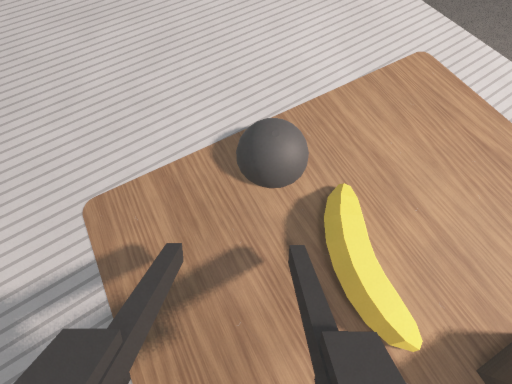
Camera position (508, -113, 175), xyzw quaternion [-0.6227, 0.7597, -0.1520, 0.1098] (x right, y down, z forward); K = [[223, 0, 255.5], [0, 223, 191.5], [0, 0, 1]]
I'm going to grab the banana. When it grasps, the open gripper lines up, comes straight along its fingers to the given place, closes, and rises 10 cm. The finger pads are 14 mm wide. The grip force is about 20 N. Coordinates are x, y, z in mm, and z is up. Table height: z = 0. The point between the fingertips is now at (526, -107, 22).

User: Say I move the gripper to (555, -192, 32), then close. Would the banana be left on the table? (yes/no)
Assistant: yes

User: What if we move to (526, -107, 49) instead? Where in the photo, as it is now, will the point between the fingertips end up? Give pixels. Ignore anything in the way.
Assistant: (233, 246)

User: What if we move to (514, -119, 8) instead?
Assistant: (255, 269)

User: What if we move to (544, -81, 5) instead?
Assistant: (198, 238)
